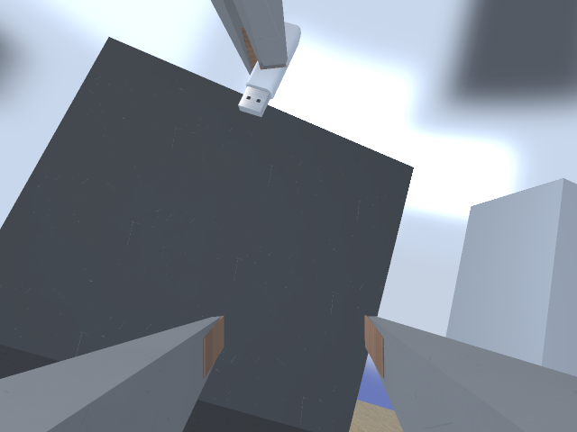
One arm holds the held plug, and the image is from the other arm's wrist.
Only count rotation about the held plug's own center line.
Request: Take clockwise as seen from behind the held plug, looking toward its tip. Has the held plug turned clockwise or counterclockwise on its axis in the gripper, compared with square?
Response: Clockwise
